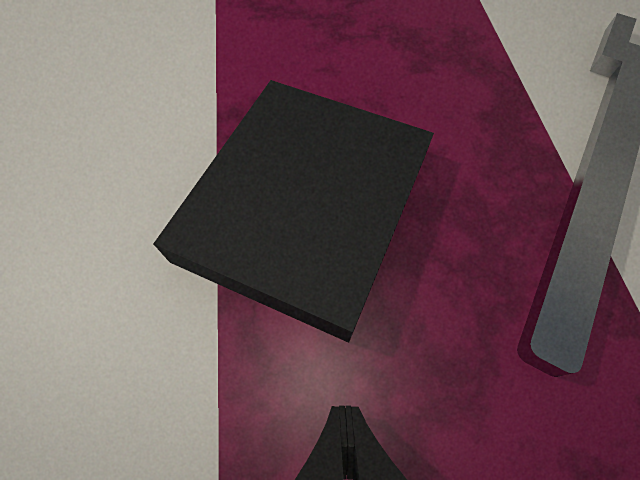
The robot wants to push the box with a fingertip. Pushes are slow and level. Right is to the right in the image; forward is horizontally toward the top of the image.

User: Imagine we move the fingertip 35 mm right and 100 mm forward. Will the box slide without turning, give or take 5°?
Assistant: Yes
